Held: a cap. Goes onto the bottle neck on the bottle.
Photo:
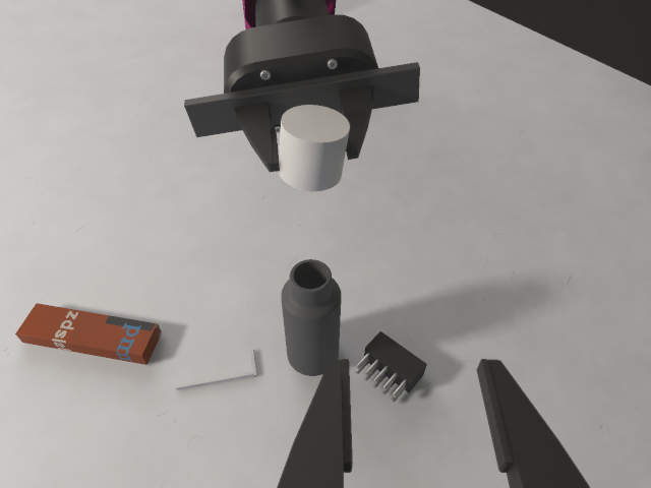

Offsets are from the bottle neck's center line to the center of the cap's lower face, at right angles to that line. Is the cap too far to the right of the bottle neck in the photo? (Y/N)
Y

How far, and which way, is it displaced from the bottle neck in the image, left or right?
1 mm right

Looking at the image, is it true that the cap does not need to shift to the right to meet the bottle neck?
Yes

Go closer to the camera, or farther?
Farther.

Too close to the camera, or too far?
Too close.

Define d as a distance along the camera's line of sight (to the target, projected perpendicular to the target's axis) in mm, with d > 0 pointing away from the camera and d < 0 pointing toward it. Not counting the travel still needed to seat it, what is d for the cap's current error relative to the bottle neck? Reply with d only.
-1

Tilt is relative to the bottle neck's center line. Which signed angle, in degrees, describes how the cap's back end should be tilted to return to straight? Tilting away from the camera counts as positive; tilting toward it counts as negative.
-4°

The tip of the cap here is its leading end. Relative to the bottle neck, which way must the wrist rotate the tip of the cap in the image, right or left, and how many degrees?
Right, 7 degrees

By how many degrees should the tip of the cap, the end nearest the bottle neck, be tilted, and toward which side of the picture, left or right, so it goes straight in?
7° to the right

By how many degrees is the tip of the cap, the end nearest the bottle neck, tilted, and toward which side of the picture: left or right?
7° to the left
